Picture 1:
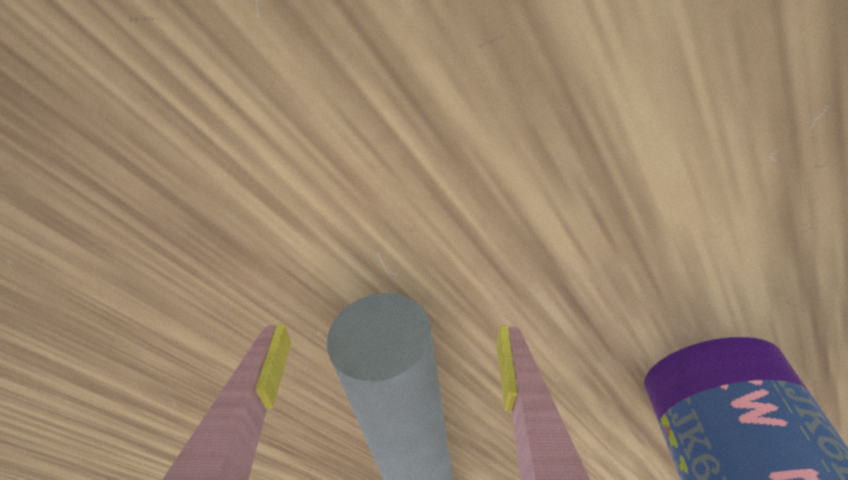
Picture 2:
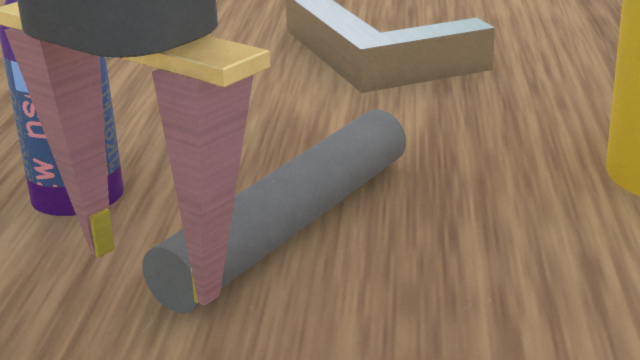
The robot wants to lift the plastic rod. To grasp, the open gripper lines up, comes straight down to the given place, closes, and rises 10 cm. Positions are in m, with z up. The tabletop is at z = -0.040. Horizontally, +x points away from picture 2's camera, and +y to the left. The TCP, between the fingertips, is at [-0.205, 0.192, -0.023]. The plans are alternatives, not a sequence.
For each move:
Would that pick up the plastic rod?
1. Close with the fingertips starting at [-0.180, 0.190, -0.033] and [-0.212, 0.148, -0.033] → Yes
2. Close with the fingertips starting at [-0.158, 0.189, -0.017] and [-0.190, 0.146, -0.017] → No
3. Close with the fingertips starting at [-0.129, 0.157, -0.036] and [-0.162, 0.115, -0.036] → Yes
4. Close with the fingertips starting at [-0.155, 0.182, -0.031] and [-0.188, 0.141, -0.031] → Yes
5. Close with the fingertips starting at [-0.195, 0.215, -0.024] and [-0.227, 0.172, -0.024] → No
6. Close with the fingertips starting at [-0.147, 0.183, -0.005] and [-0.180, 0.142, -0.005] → No
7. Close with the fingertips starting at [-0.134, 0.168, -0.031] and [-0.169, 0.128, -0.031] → Yes
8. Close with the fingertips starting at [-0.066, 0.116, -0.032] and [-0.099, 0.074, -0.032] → Yes
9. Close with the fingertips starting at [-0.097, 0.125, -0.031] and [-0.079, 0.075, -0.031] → No
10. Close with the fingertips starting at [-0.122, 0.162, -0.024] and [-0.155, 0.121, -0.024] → Yes
